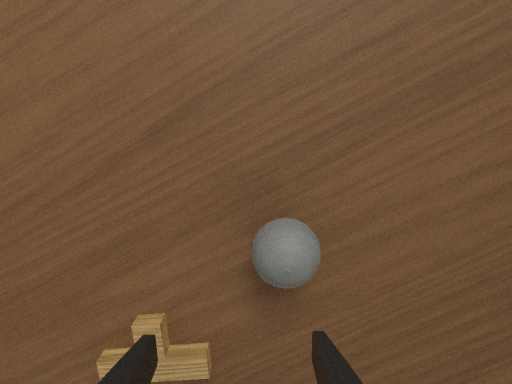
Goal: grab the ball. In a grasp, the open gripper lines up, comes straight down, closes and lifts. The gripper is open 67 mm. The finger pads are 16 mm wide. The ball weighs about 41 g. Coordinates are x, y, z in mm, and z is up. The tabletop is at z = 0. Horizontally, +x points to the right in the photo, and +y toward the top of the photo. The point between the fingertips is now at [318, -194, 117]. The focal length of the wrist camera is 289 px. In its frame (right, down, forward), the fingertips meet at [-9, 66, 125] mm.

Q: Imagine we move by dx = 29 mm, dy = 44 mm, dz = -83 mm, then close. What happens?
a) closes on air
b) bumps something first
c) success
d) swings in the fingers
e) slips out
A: a

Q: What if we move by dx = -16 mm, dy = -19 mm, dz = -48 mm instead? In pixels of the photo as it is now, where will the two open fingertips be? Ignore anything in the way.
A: [158, 316] and [269, 314]

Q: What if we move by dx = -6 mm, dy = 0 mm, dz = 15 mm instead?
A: [128, 376] and [304, 372]

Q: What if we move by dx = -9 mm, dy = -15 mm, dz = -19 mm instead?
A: [152, 344] and [285, 341]

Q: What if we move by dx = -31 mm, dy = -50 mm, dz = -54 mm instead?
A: [142, 352] and [245, 349]

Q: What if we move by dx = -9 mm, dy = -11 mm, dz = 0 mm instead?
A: [138, 369] and [291, 365]

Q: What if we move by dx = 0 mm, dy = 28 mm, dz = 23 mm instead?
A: [127, 325] and [329, 321]

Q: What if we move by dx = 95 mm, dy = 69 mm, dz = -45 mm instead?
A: [353, 172] and [478, 170]
